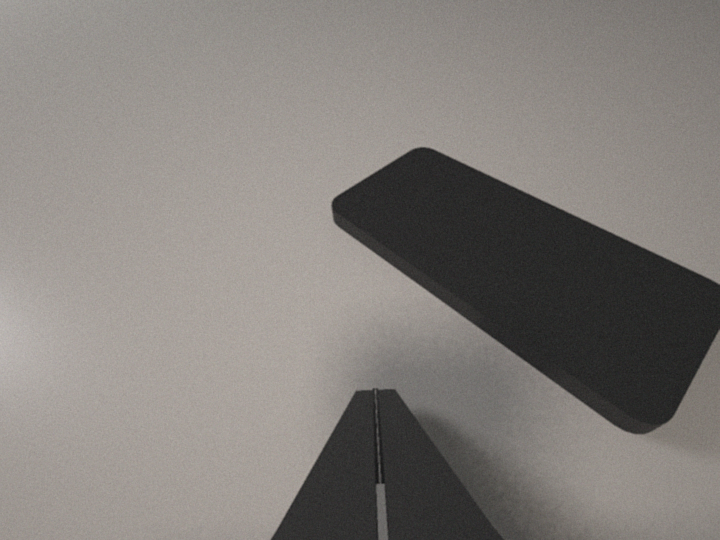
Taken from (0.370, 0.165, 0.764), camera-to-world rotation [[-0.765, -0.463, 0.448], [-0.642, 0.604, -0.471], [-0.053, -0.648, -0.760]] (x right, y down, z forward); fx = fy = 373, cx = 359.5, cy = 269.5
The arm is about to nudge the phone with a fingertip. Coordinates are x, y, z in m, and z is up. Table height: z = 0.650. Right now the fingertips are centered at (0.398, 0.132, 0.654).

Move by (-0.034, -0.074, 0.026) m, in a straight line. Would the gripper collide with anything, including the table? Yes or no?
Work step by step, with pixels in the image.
Path of the gripper's tip: (375, 397) to (616, 243)
Height above the table: 0.004 m to 0.030 m
Nothing is in the way.
Answer: No

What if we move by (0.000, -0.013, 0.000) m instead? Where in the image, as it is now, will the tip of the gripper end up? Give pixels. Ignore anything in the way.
(401, 365)

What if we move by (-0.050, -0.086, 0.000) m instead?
(643, 296)

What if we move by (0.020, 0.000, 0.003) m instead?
(325, 353)

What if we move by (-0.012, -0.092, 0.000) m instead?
(542, 238)

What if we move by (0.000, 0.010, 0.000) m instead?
(353, 424)

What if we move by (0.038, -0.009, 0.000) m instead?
(308, 312)
